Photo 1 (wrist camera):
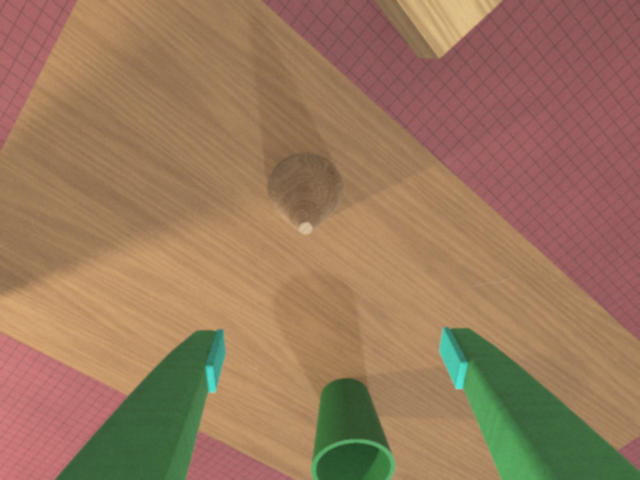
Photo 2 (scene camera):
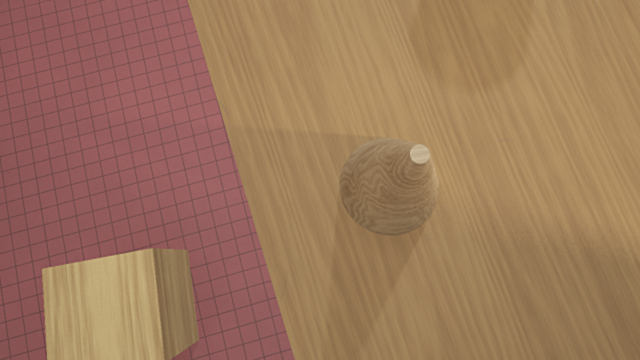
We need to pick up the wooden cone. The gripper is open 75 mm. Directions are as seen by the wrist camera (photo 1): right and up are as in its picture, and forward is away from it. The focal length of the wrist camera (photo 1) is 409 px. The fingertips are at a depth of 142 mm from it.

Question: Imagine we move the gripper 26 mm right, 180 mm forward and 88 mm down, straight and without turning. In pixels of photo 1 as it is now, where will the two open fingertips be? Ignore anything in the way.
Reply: [311, 396] and [405, 395]

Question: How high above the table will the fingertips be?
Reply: 34 mm

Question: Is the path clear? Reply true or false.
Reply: true
